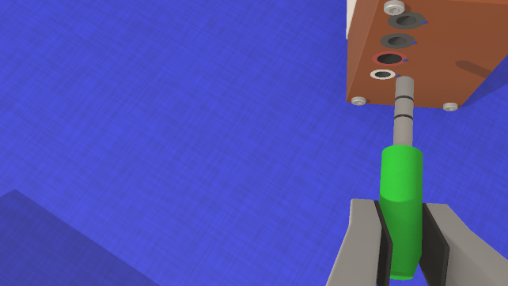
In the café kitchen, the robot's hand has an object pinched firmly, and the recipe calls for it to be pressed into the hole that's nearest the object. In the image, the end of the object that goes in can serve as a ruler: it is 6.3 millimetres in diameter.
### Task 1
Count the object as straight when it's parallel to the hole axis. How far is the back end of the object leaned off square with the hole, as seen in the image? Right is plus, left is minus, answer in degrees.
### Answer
-2.6°
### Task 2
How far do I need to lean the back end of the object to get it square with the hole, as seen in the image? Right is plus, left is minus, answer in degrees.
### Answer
2.6°
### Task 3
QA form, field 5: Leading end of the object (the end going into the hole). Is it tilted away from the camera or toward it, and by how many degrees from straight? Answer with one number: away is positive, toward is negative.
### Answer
11.3°
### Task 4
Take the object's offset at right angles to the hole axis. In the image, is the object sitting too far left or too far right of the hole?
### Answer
Right
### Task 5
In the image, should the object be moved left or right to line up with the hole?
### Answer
Left
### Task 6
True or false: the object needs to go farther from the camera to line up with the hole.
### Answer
True
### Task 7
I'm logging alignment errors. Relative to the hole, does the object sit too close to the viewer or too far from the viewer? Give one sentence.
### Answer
It sits too close to the viewer.
